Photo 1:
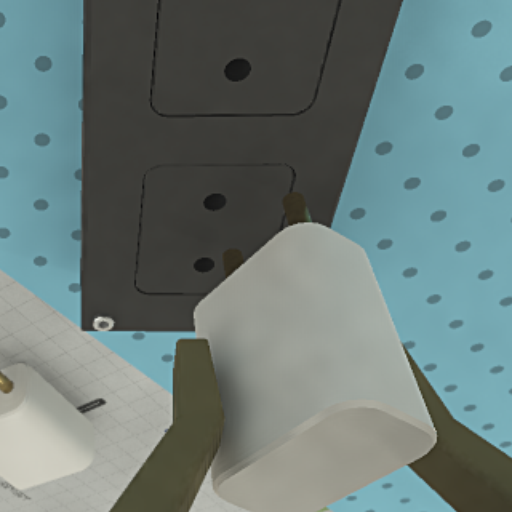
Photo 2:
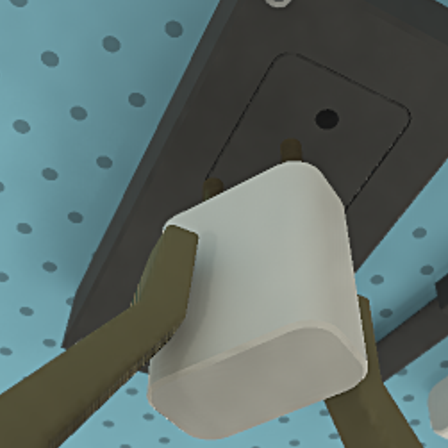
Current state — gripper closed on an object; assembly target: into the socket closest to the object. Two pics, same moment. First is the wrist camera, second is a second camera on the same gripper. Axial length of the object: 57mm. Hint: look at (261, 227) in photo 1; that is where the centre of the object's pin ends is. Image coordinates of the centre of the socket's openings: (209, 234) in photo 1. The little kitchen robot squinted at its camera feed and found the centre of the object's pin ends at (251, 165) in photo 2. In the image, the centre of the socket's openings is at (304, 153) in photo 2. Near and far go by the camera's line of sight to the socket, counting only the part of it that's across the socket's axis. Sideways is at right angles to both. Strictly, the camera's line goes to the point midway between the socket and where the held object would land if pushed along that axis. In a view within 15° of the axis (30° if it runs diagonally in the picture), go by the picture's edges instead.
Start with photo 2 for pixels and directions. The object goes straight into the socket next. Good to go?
Not yet. Swing the object's rear end 3° left, pivoting on its tip. Roll it 32° counterclockwise, as seen from its rear end. Shift the object 11.2 mm right. Then slide it straight in.
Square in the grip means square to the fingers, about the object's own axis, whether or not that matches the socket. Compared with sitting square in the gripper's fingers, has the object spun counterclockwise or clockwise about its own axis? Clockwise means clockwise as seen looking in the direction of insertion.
Clockwise
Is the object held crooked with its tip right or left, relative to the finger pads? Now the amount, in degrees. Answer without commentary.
3° left
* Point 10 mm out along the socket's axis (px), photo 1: (216, 265)
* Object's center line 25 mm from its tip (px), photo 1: (281, 314)
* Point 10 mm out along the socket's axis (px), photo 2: (306, 181)
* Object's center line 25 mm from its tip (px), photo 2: (253, 247)
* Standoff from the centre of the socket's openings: 3.9 mm
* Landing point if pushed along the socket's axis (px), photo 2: (251, 154)
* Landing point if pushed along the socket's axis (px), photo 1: (257, 216)
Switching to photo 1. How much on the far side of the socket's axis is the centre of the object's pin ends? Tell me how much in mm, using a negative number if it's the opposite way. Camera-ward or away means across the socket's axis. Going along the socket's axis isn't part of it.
-2.0
